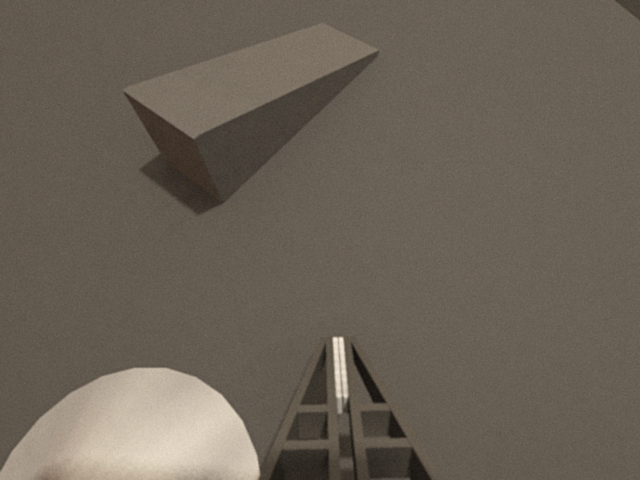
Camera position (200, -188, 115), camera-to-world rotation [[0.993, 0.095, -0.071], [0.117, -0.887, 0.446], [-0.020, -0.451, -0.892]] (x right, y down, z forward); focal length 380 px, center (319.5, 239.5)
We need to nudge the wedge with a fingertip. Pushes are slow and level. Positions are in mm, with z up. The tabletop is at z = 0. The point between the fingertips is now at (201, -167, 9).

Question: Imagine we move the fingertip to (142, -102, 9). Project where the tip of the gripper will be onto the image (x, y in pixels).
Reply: (193, 143)

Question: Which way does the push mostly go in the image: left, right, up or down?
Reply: up

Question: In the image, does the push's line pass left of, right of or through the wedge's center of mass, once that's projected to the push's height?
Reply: Left of it

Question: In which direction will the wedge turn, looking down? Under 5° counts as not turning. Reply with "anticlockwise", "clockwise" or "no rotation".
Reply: clockwise
